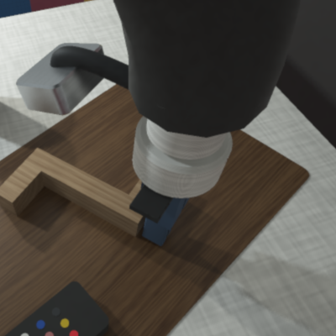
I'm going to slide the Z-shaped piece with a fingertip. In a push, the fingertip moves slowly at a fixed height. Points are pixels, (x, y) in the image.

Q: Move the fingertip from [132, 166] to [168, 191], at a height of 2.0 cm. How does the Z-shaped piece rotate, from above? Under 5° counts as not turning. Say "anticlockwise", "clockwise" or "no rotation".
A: clockwise
